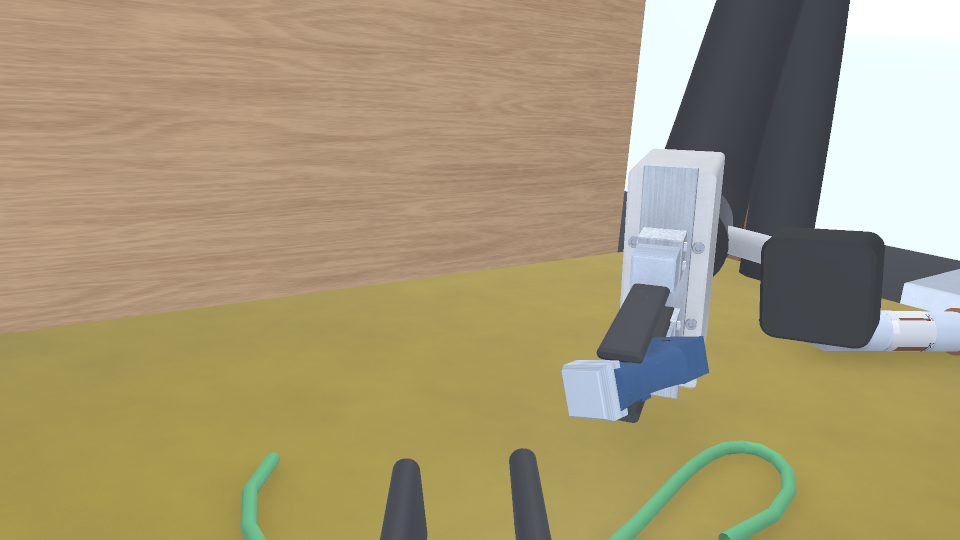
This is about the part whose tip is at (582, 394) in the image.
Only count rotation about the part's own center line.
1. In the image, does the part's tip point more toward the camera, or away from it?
Toward
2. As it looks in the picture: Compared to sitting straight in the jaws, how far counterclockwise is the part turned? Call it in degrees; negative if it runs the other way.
18
